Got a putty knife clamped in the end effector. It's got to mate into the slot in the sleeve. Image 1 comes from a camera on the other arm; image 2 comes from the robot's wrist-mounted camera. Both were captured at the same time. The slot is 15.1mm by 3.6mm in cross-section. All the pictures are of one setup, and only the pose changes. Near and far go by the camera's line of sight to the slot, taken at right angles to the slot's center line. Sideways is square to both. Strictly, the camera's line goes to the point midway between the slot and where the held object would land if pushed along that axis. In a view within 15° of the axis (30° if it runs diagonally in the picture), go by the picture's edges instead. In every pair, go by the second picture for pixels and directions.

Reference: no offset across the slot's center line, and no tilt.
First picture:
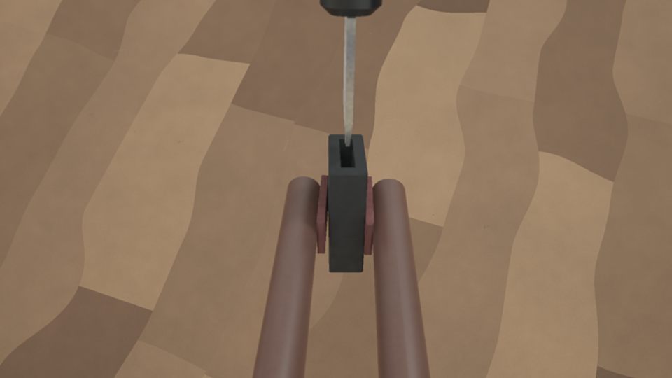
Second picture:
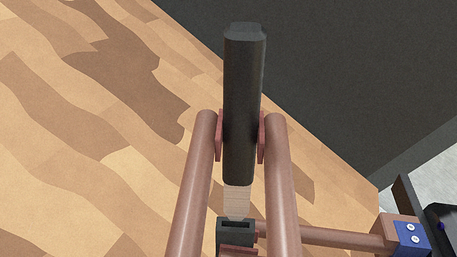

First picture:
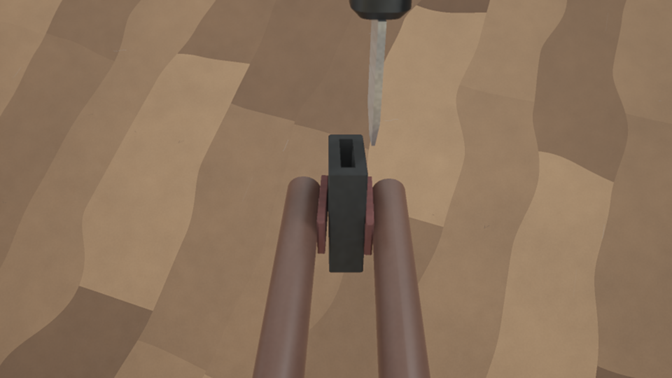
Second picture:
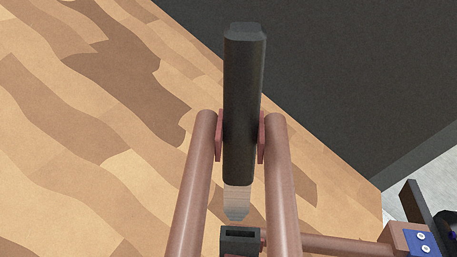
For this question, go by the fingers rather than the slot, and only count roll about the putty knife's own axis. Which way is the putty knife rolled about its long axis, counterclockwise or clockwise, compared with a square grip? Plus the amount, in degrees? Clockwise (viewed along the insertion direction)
Counterclockwise, 1 degree
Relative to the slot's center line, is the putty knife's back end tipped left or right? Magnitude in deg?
0 degrees
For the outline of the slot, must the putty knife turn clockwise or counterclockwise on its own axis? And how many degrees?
Clockwise, 1 degree
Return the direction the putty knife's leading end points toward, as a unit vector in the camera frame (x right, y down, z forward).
[-0.01, 0.78, 0.63]

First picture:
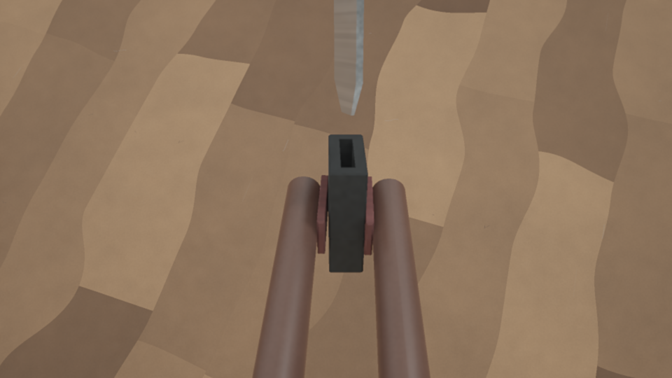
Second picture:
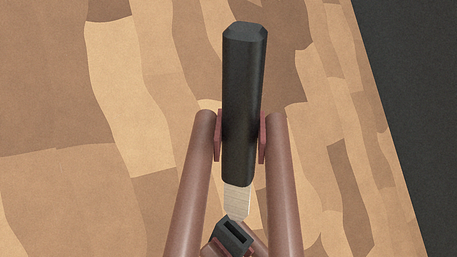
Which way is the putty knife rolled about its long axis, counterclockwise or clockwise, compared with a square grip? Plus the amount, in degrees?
Clockwise, 16 degrees
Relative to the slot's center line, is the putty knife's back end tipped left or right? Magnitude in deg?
Left, 15 degrees
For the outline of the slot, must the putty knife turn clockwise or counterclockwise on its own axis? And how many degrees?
Clockwise, 22 degrees
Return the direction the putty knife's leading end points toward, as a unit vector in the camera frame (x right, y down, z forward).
[-0.01, 0.78, 0.63]

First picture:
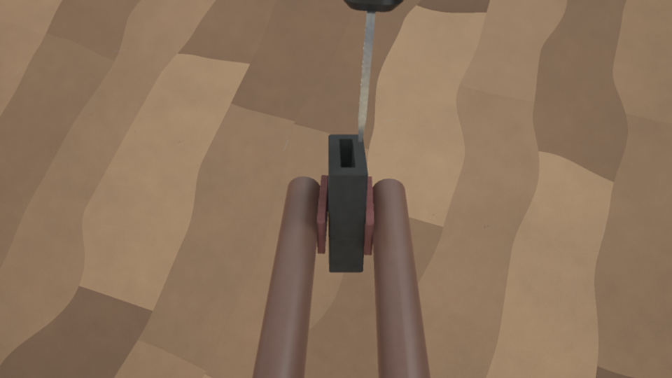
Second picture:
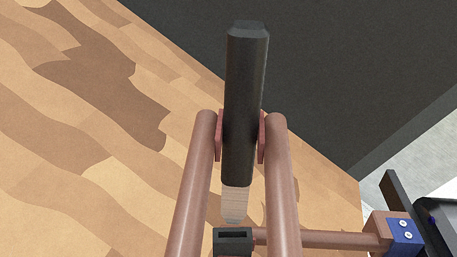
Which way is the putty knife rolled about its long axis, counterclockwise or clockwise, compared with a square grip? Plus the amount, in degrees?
0 degrees
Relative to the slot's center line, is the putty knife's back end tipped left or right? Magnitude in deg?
Right, 1 degree
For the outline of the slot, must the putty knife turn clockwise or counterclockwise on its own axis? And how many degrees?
Counterclockwise, 5 degrees
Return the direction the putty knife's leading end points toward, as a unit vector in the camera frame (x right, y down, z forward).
[-0.04, 0.80, 0.60]

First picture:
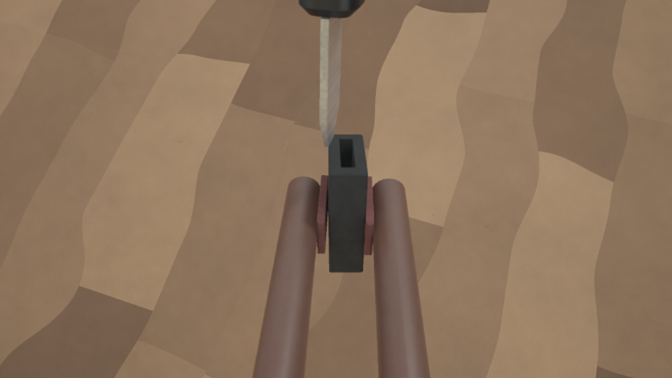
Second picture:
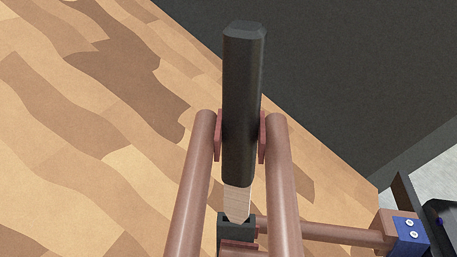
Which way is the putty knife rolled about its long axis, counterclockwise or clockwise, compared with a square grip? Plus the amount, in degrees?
Clockwise, 15 degrees
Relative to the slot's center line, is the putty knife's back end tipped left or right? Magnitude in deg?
0 degrees
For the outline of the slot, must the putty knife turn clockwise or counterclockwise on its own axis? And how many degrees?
Counterclockwise, 15 degrees
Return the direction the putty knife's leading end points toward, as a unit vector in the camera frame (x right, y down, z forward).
[-0.02, 0.79, 0.61]
